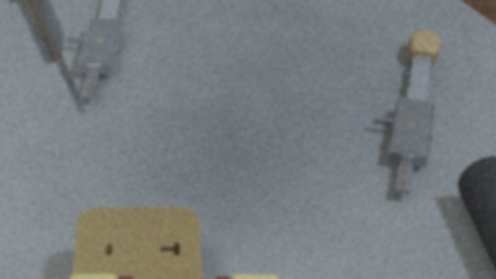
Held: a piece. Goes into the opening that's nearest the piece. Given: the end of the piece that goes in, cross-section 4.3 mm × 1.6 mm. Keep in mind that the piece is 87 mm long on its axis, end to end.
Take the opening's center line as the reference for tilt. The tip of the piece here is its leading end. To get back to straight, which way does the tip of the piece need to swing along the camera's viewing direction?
Away from the camera
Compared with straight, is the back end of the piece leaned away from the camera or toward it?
Away from the camera
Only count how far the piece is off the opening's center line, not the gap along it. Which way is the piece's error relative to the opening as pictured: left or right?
Left
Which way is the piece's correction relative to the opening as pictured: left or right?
Right
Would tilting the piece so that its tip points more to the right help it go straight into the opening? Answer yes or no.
no
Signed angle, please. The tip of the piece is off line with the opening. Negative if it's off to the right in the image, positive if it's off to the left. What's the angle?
-17°
